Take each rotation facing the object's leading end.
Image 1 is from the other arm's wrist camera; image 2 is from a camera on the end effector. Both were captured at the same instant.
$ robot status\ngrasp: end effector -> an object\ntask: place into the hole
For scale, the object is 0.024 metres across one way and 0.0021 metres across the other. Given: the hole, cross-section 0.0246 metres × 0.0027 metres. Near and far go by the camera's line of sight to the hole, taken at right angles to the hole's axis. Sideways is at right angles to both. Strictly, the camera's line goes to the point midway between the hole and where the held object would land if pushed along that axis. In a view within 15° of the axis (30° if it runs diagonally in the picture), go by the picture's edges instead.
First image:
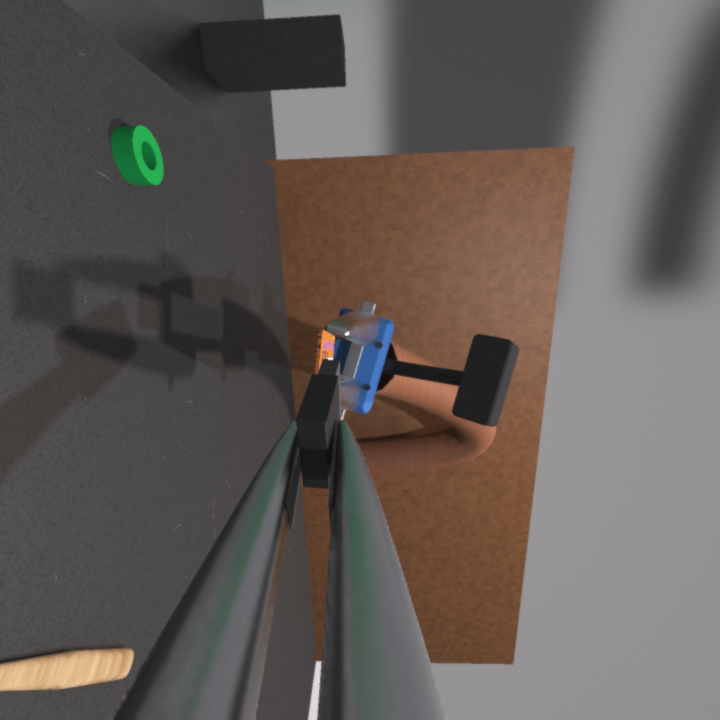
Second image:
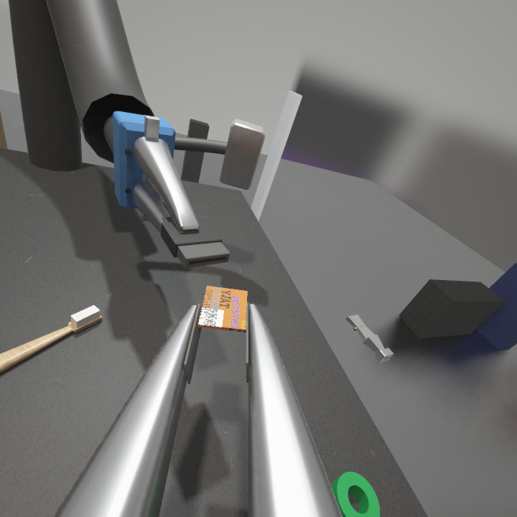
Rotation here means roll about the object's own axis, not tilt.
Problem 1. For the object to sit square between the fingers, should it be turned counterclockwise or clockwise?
clockwise
